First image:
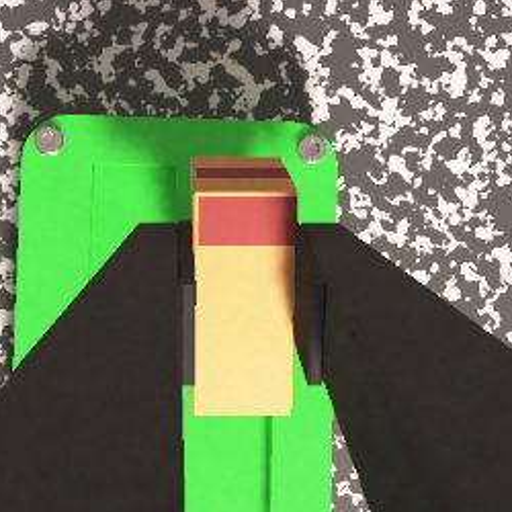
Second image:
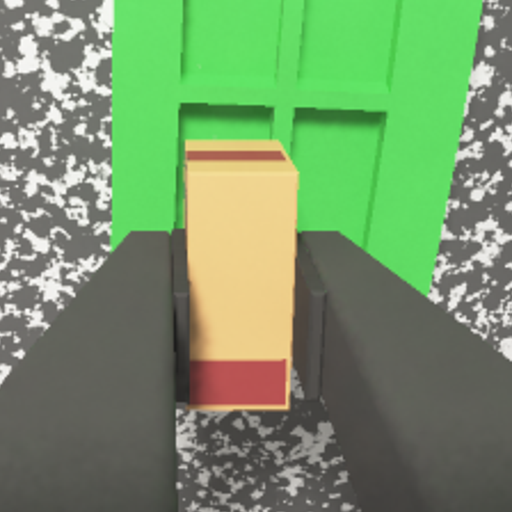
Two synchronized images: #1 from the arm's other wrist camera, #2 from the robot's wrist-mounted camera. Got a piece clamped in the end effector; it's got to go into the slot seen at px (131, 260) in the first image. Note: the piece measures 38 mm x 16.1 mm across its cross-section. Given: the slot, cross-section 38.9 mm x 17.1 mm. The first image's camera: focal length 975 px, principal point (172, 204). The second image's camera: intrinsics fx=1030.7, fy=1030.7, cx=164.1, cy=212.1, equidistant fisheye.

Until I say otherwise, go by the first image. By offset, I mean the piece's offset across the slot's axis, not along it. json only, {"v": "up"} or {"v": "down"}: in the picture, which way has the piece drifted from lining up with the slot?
{"v": "up"}

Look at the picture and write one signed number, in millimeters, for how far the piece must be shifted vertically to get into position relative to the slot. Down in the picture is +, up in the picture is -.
+0.8 mm

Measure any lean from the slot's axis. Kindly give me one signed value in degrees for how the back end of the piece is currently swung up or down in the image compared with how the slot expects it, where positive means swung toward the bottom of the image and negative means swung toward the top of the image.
+17°

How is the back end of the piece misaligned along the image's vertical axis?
Tilted down

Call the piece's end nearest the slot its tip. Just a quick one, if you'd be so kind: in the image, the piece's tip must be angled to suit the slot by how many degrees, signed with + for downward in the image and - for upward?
+17°

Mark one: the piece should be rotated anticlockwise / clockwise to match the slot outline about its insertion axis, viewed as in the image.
clockwise

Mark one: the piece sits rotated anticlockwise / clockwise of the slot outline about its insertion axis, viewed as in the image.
anticlockwise

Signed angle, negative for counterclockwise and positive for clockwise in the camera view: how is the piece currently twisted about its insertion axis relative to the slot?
-2°

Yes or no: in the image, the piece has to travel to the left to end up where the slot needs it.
Yes

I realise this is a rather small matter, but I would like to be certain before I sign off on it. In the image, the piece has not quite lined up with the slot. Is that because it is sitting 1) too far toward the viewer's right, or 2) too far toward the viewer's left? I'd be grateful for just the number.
1
